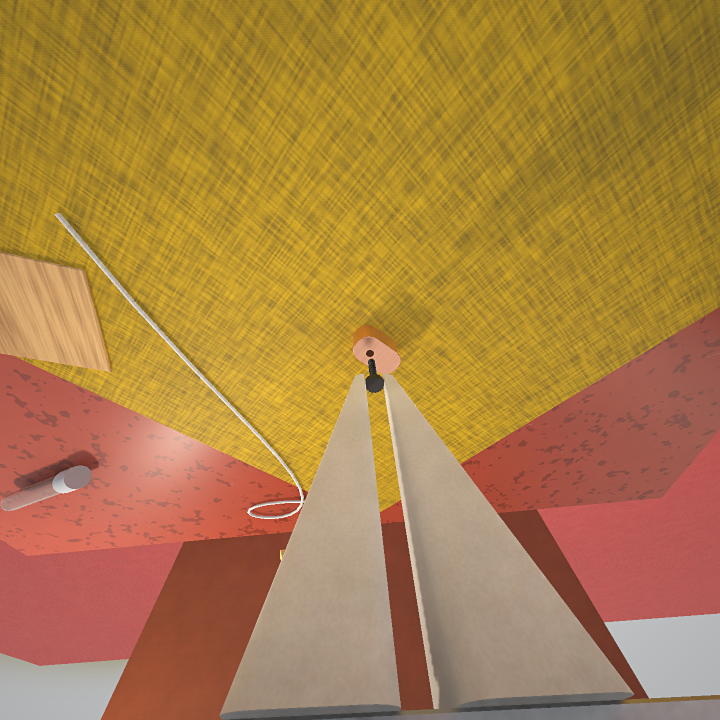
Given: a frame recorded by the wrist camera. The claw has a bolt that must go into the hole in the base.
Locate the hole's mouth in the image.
(370, 353)
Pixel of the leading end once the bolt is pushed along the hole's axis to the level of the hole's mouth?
(370, 352)
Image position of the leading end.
(371, 361)
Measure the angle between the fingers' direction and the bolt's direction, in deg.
0°
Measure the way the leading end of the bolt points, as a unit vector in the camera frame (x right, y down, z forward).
[-0.03, -0.52, 0.85]
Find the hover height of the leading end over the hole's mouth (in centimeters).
1.02 cm
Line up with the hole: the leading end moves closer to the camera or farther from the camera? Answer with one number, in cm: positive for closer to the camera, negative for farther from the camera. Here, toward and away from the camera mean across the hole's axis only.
-0.09
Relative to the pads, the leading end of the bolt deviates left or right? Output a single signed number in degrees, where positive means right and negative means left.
0
